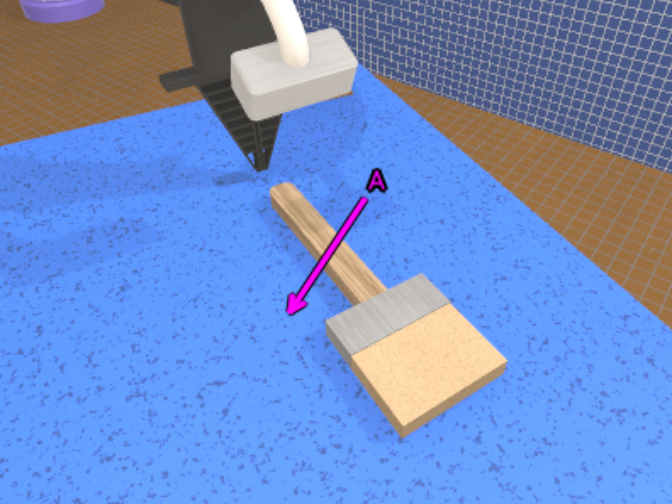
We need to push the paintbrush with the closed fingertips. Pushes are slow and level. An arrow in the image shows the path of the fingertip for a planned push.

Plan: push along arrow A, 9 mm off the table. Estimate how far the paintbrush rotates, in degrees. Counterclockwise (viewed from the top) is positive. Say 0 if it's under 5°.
39
